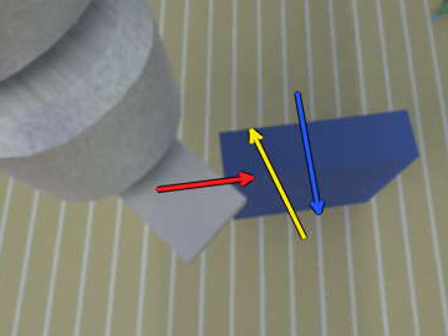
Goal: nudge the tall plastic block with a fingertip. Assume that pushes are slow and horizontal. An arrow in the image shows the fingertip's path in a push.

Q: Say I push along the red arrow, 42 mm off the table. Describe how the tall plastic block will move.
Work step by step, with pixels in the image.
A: The push goes from [158, 189] to [251, 177].
In the image, it goes mostly right.
The center of mass is at [305, 174]. Projected to the push's height, it's at [307, 170].
The push's line passes through the center of mass.
Pushing right, through the center of mass, slides it with almost no turn.
Answer: It slides along with almost no turn.
